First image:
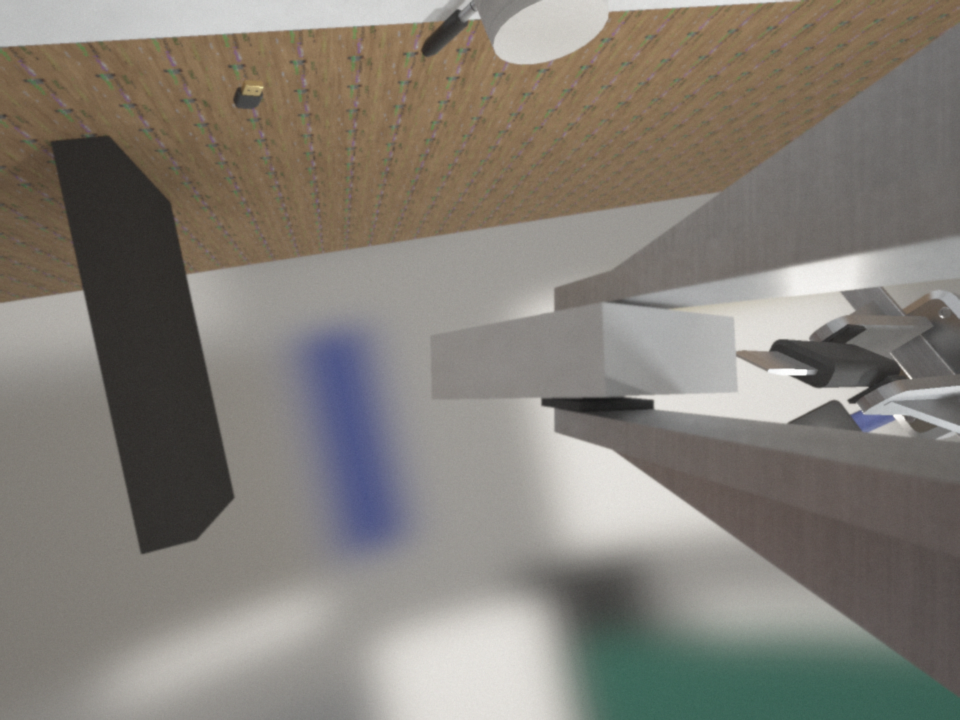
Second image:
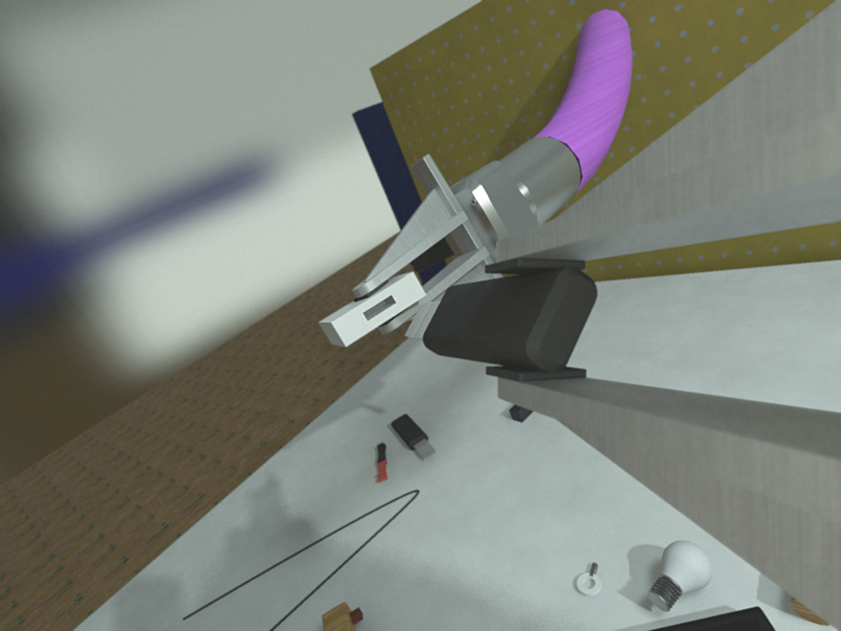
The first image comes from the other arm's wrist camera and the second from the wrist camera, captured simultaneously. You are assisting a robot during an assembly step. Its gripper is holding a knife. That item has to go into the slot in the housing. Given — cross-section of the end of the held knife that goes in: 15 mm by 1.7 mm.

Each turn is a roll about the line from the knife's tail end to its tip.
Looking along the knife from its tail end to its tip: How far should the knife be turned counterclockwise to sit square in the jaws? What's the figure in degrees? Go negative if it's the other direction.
+30
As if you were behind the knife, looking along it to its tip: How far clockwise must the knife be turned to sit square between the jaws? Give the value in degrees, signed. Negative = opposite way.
-30
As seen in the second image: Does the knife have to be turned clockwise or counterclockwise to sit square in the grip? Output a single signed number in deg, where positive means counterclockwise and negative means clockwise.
+30
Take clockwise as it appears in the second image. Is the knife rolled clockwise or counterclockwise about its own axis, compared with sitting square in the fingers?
clockwise
